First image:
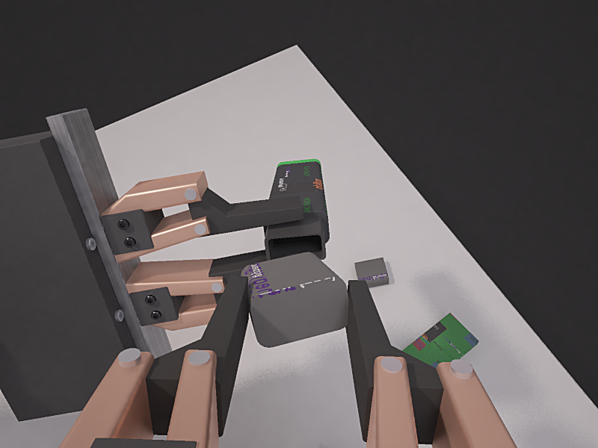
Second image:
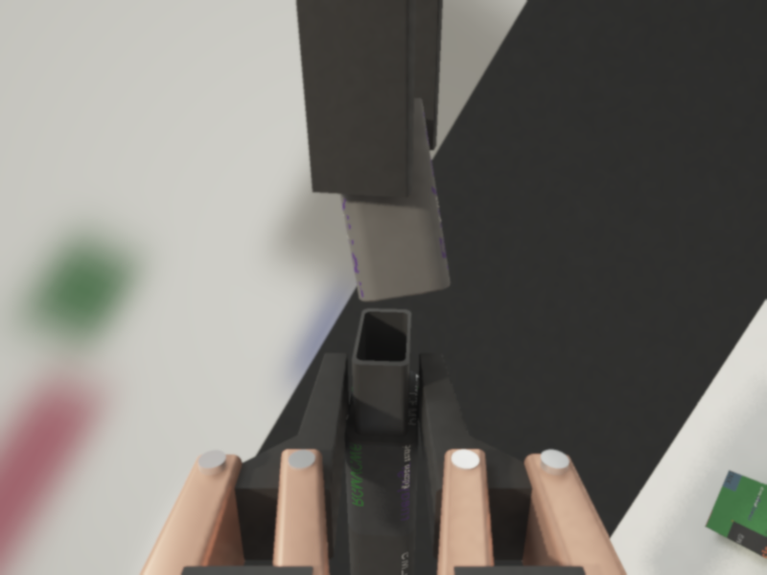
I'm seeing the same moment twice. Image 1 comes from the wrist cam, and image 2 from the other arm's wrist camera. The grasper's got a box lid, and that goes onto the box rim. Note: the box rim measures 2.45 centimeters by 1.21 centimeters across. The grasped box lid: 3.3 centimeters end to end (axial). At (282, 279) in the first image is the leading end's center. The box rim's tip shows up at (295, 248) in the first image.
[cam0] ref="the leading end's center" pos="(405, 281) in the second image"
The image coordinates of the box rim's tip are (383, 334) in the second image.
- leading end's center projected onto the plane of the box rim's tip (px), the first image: (284, 260)
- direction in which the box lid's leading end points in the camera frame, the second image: [0.17, 0.97, 0.18]
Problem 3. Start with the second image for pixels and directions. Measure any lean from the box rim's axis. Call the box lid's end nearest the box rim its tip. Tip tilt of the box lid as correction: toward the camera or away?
As correction, the tip should be tilted 15.4° away from the camera.
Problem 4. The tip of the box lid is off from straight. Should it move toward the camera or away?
away
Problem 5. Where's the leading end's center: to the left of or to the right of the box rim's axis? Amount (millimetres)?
right, 5 mm
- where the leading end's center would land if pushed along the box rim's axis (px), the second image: (404, 347)
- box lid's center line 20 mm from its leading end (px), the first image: (293, 297)
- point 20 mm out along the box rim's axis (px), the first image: (294, 272)
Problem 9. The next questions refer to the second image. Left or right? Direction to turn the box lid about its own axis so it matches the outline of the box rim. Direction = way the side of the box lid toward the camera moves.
left
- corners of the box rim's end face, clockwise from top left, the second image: (362, 308), (411, 309), (409, 366), (350, 364)
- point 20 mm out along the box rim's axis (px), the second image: (383, 253)
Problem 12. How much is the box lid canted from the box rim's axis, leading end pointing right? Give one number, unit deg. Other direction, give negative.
10.0
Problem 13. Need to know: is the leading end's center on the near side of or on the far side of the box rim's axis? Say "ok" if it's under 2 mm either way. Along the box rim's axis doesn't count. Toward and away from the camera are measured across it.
near side
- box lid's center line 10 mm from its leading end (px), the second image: (397, 233)
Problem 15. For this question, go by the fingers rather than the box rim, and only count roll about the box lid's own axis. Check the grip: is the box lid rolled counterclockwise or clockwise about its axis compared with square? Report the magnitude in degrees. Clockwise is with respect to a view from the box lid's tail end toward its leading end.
counterclockwise, 11.5 degrees
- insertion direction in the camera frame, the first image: [0.01, -0.37, 0.93]
